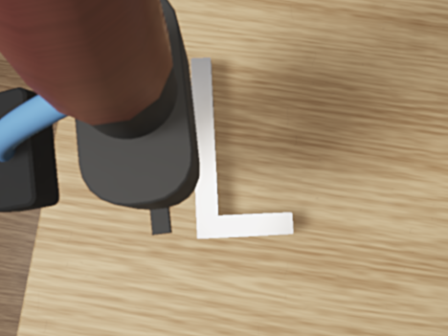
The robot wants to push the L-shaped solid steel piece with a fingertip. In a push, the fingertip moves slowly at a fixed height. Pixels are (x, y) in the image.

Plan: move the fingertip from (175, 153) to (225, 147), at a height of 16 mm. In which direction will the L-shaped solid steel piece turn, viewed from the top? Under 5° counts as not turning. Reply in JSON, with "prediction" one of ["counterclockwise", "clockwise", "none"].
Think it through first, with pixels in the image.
In the image, it goes mostly right.
The center of mass is at (219, 169).
The push's line passes above the center of mass.
Pushing right, above the center of mass, turns it clockwise.
Answer: {"prediction": "clockwise"}
